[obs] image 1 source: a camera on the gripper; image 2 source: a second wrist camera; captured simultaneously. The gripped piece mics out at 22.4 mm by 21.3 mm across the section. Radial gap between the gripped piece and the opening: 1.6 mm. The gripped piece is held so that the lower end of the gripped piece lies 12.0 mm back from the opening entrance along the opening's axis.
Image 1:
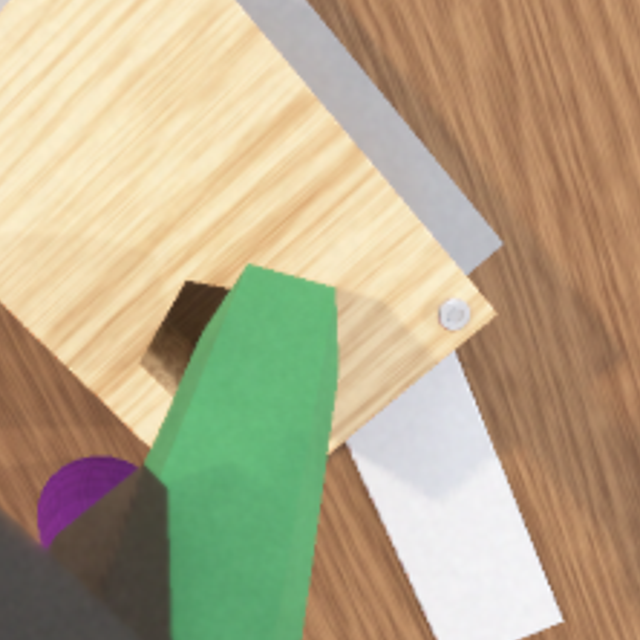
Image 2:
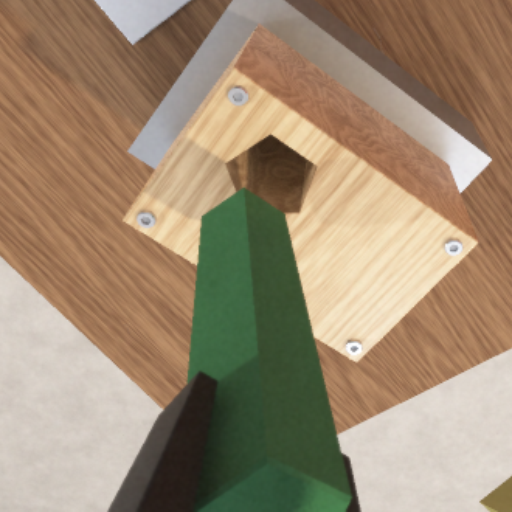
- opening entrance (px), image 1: (220, 353)
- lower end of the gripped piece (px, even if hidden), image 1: (276, 330)
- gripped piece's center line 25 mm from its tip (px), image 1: (257, 395)
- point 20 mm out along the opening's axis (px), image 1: (226, 394)
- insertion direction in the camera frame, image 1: [-0.03, -0.40, 0.92]
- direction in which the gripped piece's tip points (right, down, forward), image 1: [0.16, -0.45, 0.88]
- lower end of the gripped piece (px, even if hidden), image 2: (243, 226)
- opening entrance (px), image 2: (271, 178)
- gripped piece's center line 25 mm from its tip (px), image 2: (246, 270)
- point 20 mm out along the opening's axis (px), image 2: (263, 213)
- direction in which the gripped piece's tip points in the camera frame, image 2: [-0.18, -0.30, 0.94]
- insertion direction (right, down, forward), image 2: [0.00, -0.40, 0.92]
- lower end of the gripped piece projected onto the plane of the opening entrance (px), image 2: (249, 205)
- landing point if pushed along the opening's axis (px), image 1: (269, 309)
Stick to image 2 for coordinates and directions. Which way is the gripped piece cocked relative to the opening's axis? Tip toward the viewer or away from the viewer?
away
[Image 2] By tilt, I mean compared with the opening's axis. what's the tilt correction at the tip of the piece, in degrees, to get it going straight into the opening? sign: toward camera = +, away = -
+8.5°
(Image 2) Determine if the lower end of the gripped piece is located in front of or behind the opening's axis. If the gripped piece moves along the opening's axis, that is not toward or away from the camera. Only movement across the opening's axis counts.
behind
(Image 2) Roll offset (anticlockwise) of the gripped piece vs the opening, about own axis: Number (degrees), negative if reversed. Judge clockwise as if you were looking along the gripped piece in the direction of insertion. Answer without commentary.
-1.6
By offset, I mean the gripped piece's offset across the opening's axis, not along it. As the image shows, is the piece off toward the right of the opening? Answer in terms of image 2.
No
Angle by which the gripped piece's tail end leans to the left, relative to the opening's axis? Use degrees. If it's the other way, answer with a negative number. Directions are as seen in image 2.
-8.4
